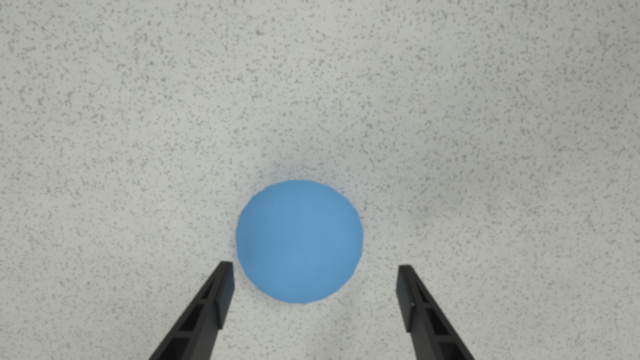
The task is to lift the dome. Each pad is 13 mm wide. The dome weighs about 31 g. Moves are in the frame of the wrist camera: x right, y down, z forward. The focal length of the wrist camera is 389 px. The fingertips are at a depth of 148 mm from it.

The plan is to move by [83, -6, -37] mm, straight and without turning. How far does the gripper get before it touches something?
All the way
